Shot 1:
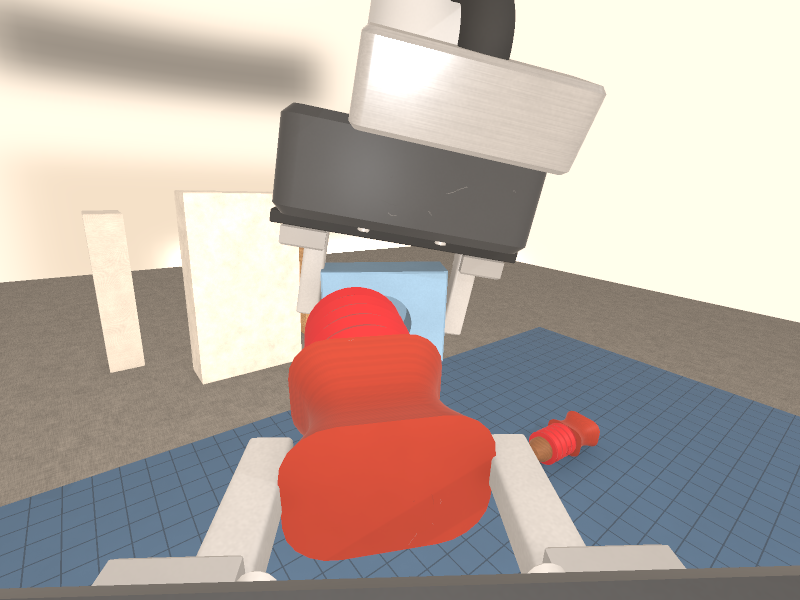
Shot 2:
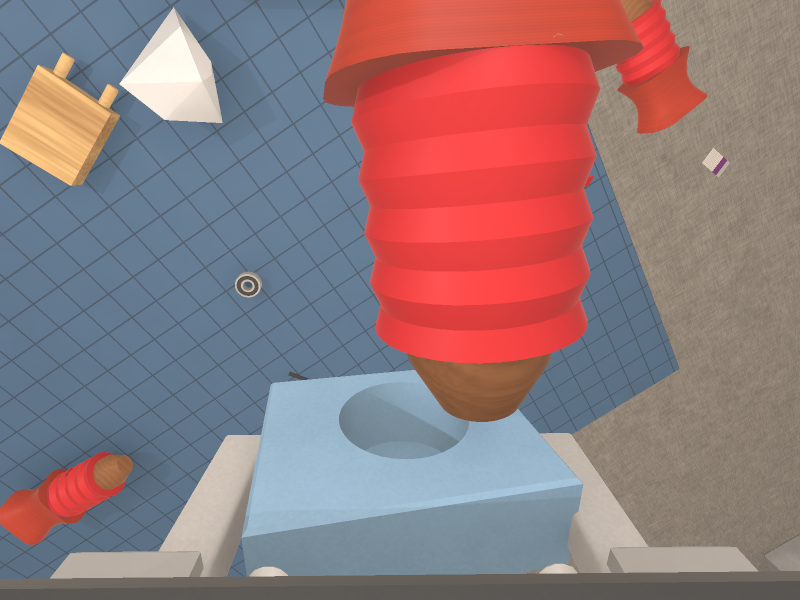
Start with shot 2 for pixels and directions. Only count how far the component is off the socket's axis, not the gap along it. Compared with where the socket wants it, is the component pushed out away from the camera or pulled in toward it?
Pulled in

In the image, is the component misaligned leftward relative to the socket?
No

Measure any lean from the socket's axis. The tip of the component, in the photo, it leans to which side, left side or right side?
right

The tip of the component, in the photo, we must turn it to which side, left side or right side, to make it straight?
left
